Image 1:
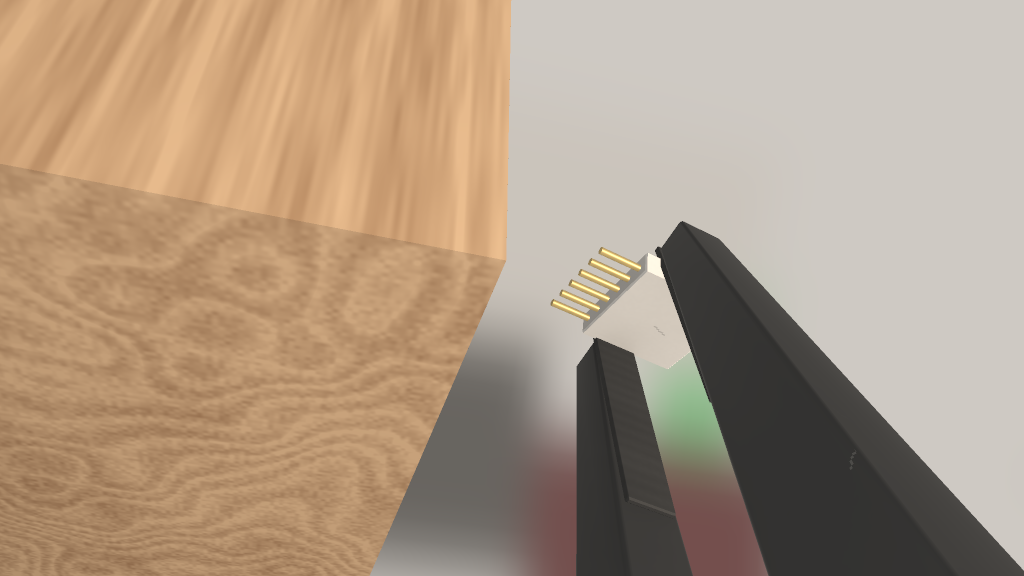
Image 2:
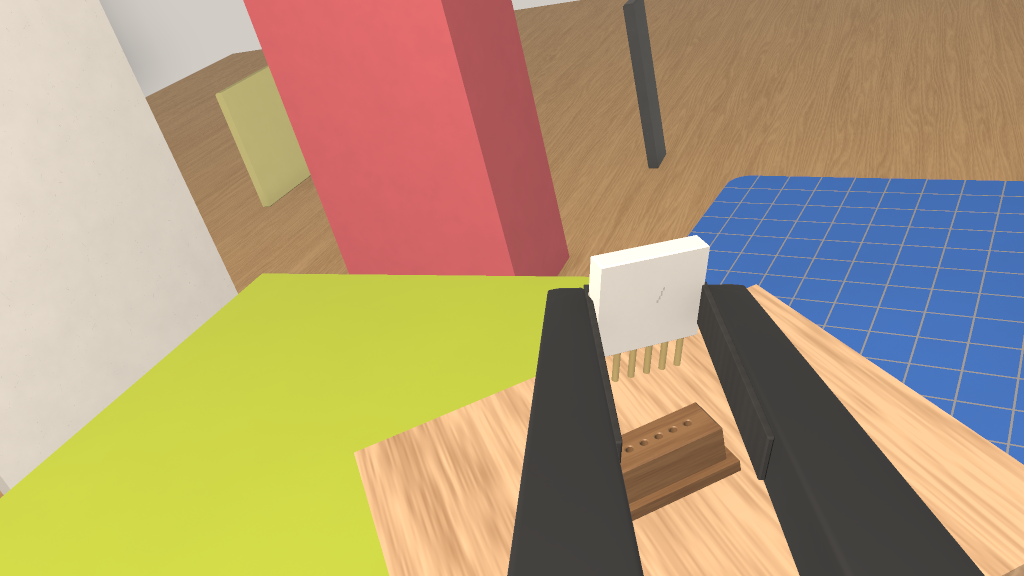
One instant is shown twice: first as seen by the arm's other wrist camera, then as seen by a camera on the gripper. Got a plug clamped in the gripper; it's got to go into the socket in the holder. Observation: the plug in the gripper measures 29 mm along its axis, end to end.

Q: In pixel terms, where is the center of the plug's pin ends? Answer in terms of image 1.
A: (575, 277)
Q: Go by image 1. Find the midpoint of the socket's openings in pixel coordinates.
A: (483, 260)
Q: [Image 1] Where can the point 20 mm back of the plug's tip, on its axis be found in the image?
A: (665, 317)
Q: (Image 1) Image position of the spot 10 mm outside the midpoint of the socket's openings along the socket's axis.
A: (536, 270)
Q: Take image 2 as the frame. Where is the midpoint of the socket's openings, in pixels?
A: (651, 439)
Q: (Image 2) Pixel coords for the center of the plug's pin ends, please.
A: (638, 373)
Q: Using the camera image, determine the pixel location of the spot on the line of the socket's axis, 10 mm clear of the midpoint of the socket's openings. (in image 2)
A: (644, 402)
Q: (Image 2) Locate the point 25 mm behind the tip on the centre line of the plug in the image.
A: (649, 267)
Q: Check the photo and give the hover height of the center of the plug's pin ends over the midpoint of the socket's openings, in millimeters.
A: 17.5 mm
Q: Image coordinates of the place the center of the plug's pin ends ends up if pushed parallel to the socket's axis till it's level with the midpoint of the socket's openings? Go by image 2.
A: (651, 438)
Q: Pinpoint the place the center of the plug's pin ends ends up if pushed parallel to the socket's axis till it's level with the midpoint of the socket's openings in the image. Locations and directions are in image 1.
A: (483, 260)
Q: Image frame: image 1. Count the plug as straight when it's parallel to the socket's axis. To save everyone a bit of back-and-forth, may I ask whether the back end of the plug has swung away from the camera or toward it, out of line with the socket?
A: Away
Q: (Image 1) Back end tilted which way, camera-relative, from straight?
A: Away from the camera.
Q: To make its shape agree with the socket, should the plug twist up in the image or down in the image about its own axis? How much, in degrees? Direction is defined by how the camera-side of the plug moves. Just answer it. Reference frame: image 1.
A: 0°
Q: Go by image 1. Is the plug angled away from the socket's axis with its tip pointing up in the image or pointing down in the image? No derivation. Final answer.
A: Up
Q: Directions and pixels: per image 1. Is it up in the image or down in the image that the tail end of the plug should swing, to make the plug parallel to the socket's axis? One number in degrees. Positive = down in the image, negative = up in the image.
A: -13
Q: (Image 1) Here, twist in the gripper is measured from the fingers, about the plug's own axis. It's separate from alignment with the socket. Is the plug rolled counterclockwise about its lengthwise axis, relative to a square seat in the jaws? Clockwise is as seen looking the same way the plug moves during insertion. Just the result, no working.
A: Yes
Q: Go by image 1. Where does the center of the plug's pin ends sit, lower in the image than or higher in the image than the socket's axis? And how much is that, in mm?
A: Higher, 0.1 mm
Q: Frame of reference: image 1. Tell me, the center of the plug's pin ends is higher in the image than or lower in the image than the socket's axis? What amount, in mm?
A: Higher, 0.1 mm
